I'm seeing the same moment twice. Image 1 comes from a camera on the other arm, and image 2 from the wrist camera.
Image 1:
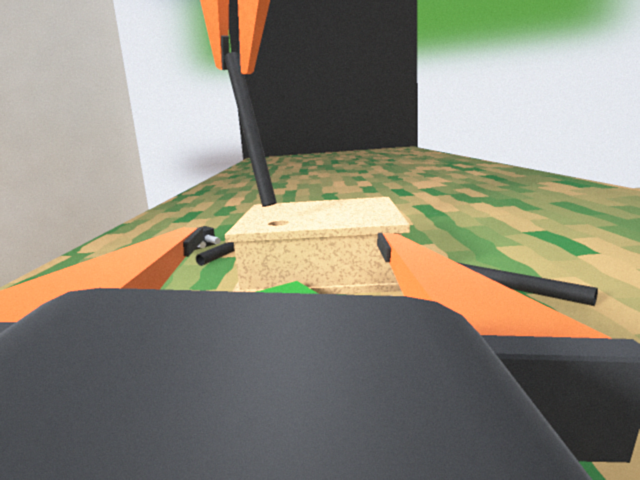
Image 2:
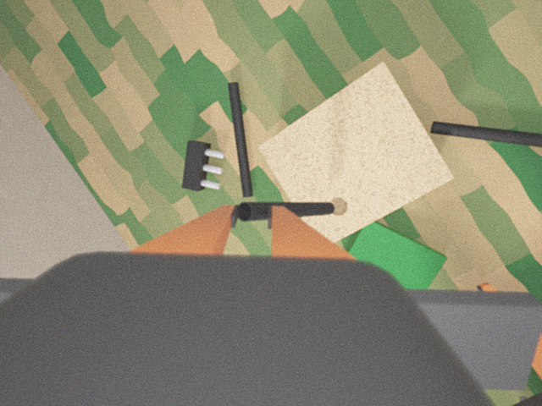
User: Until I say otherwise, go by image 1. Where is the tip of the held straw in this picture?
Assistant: (269, 204)
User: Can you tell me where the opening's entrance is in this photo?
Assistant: (278, 223)
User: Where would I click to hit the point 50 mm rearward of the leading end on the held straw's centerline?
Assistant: (246, 115)
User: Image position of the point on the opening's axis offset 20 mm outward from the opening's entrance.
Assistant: (275, 185)
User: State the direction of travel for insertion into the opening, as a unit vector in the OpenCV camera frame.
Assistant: [0.07, 0.97, 0.25]
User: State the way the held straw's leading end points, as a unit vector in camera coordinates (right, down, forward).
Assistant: [0.25, 0.97, -0.06]
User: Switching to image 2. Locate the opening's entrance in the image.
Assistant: (338, 206)
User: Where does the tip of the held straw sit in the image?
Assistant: (328, 208)
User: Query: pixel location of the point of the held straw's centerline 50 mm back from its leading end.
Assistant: (287, 210)
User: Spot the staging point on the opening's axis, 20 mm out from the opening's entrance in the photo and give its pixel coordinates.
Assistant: (336, 212)
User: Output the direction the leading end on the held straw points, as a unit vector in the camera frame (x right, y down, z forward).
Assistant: [0.54, -0.01, 0.84]
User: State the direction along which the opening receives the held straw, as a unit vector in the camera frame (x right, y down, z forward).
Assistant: [0.24, -0.17, 0.96]
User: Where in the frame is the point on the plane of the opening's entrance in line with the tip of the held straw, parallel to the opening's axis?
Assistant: (329, 205)
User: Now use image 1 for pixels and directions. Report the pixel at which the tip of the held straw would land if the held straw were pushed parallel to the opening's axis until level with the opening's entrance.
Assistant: (271, 222)
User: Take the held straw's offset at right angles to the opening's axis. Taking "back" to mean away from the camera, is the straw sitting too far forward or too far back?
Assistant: too far back
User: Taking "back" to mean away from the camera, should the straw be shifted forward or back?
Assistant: forward
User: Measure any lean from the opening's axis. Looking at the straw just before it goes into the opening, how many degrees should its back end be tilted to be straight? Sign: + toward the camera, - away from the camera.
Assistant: +18.6°
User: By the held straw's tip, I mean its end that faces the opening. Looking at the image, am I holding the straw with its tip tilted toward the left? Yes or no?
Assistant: No
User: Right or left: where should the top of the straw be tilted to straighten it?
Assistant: right
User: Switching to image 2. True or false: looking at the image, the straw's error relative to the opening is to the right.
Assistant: False
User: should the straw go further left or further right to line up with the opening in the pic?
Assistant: further right
